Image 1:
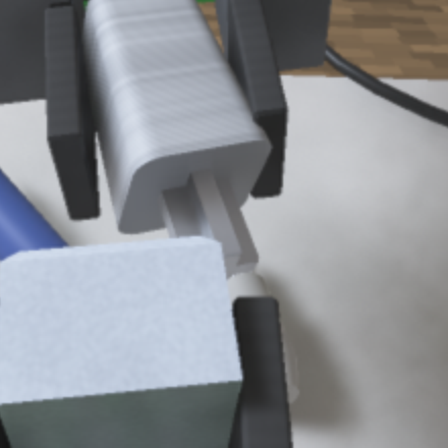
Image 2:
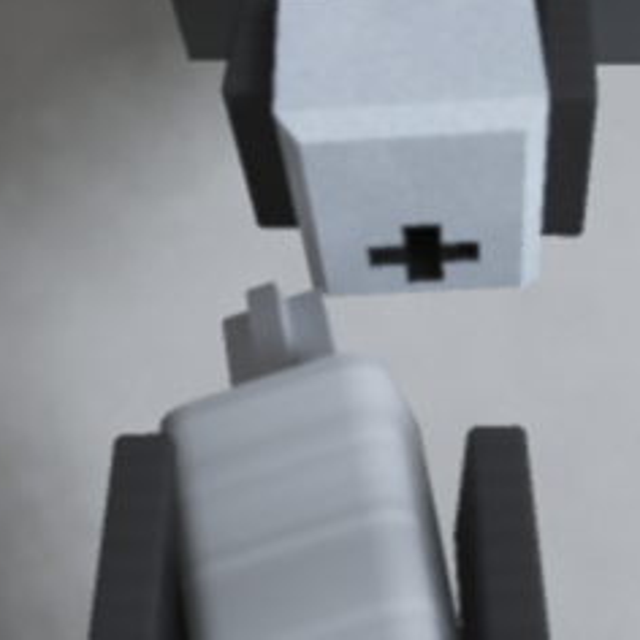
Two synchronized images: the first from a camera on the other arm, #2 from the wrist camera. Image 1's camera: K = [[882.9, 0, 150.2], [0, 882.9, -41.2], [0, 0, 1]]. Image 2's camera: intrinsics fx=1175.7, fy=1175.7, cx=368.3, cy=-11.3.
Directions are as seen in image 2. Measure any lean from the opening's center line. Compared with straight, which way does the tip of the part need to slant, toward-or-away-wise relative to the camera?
Toward the camera
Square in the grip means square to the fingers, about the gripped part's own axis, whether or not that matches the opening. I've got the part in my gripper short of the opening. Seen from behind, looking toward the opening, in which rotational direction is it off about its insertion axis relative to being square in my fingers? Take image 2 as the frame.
Counter-clockwise
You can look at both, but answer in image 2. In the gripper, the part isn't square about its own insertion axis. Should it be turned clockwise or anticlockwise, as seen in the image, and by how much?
clockwise, 14°
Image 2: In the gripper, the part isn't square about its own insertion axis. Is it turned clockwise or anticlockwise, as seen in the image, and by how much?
anticlockwise, 14°
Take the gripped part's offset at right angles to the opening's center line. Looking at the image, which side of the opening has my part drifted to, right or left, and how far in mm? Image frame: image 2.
Left, 14 mm
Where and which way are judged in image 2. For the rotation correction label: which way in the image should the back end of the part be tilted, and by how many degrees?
Left, 11°
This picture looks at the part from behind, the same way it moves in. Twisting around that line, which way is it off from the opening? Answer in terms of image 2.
Counterclockwise.
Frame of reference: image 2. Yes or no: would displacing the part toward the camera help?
Yes
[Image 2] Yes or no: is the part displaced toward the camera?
No
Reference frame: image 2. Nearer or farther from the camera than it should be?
farther
